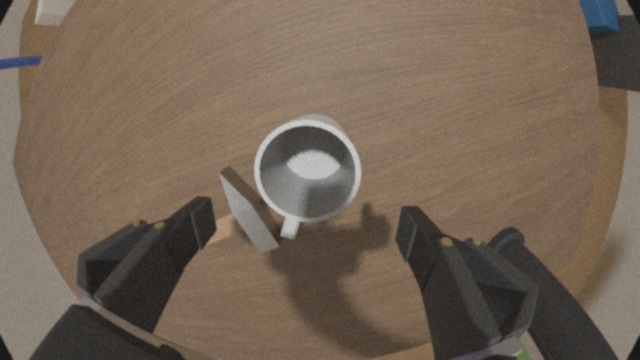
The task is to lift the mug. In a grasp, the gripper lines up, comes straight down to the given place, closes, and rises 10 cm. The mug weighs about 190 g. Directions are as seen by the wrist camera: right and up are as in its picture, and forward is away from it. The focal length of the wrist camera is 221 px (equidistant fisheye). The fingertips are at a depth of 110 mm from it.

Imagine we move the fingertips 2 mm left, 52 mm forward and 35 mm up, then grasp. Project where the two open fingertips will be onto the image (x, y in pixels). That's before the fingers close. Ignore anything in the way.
(241, 159) and (371, 163)

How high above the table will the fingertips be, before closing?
66 mm

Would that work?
Yes.

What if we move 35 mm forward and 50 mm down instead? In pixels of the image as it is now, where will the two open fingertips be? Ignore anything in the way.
(241, 272) and (376, 280)

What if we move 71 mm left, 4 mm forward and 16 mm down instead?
(136, 229) and (263, 251)
